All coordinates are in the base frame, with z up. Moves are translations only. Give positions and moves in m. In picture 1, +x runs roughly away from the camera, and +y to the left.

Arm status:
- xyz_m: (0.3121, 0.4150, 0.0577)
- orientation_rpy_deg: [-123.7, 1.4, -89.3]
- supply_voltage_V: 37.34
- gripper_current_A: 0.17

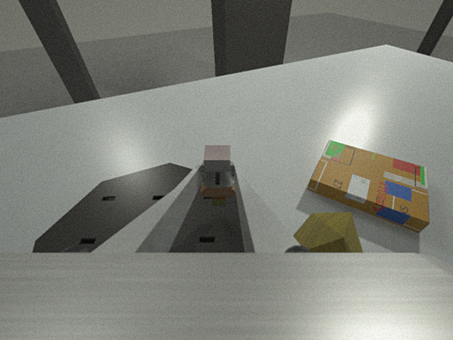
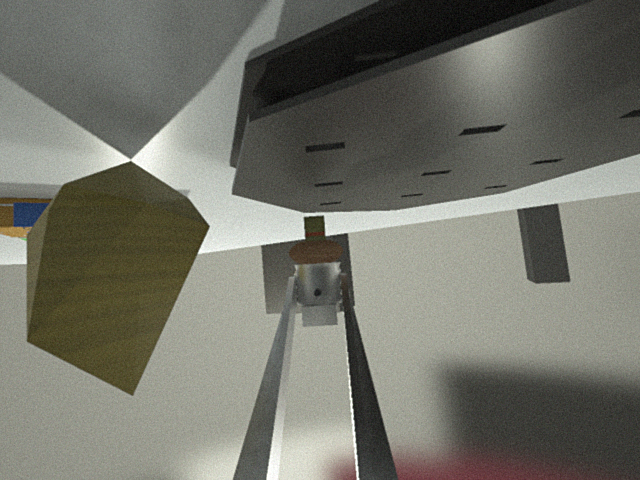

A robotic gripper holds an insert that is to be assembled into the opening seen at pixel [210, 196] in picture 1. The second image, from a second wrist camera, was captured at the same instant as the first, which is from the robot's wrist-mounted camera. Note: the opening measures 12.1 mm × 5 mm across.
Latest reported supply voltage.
37.34 V
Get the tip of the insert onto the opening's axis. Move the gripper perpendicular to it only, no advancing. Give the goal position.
(0.3272, 0.4243, 0.0577)
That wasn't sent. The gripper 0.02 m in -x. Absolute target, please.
(0.2921, 0.4150, 0.0577)
